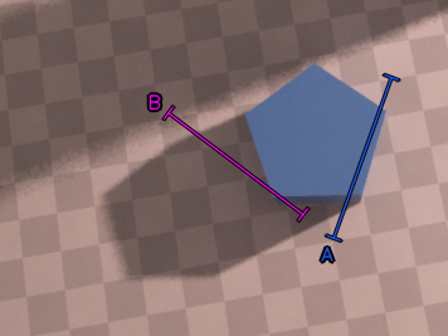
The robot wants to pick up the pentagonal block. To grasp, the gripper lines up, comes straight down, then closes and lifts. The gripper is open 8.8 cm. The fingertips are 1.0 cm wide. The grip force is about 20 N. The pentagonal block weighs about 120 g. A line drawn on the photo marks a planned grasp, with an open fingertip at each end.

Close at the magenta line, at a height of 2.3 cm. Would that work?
No.
